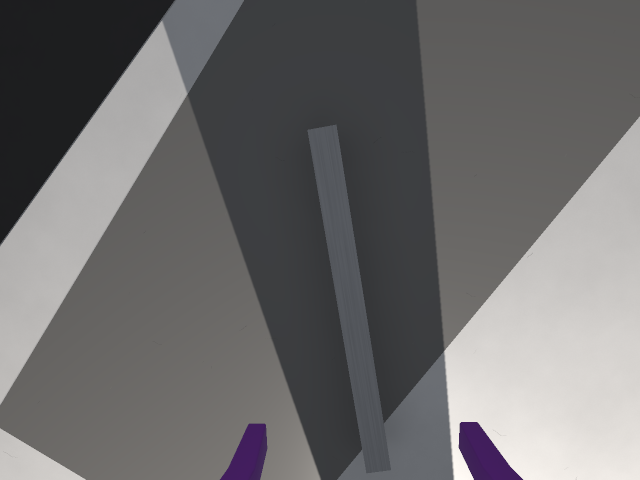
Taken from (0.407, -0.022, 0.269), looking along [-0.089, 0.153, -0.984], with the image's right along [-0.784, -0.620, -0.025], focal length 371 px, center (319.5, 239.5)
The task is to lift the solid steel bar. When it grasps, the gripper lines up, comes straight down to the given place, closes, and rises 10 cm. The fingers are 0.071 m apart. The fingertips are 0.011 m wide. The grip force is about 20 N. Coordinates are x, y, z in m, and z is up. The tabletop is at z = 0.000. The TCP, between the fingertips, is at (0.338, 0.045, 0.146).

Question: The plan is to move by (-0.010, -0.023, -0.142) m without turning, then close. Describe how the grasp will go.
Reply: It's held firmly, and lifts cleanly.
